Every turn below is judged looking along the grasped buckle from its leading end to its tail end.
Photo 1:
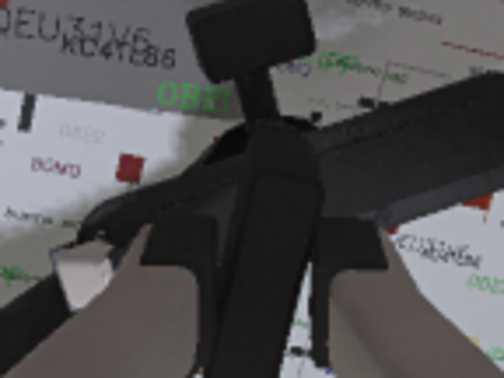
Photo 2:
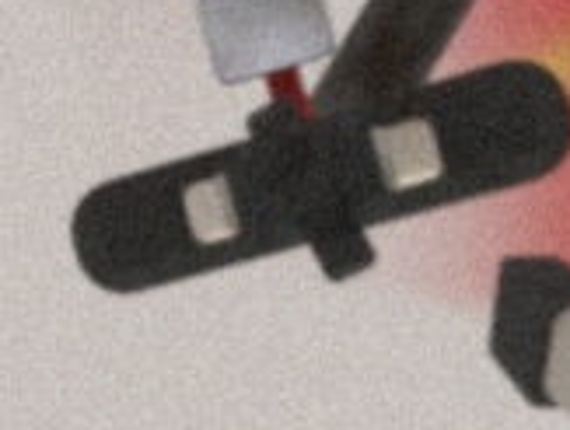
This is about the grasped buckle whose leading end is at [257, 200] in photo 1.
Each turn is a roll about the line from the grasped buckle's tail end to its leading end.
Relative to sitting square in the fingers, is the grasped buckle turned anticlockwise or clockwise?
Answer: anticlockwise
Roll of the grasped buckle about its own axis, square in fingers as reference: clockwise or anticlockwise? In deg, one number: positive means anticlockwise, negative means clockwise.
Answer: 11.9
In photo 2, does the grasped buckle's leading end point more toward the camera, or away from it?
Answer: toward
